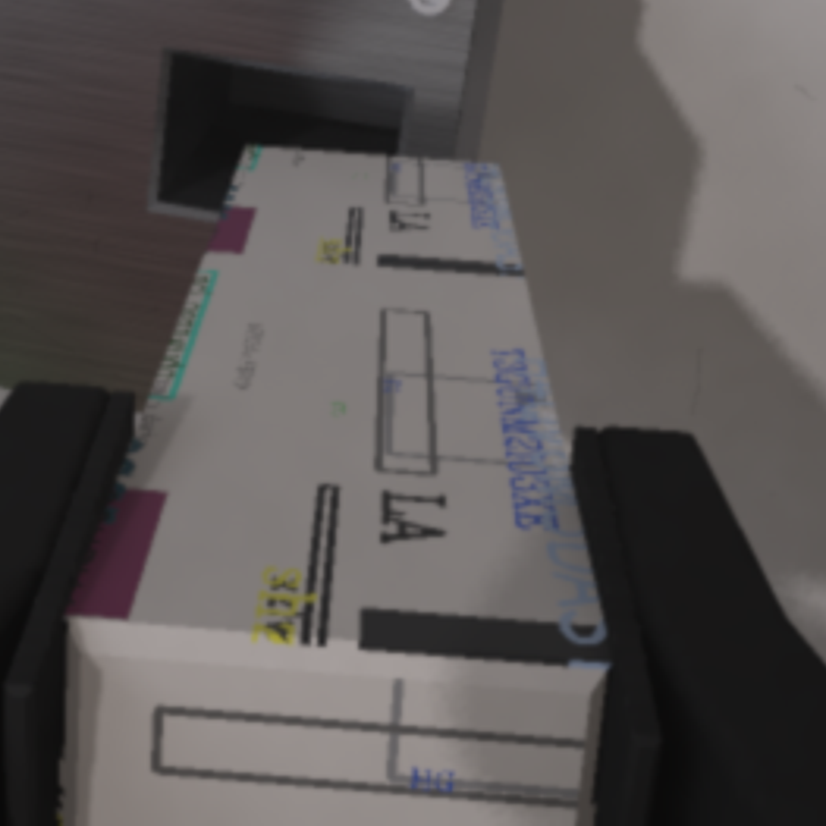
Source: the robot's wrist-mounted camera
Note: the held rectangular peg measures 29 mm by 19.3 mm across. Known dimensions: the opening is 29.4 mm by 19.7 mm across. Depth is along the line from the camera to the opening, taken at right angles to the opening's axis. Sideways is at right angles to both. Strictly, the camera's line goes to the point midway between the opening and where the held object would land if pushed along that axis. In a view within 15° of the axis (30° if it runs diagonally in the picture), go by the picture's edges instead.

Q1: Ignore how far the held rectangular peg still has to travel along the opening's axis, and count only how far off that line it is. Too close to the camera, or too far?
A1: Too far.

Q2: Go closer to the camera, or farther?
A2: Closer.

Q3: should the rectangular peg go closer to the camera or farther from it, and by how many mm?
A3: closer to the camera, 1.0 mm

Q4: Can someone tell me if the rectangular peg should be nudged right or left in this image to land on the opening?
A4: It should be nudged left.

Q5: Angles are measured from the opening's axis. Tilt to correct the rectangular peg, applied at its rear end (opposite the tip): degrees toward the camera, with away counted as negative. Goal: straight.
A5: -5°

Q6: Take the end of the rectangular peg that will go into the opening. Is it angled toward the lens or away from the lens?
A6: Away from the lens

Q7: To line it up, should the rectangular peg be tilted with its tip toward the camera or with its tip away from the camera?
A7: Tilt it 5° with its tip toward the camera.

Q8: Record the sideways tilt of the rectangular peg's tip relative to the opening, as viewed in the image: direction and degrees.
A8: Left, 4°

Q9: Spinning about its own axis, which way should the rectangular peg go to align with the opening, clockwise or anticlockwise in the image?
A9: It should go clockwise.
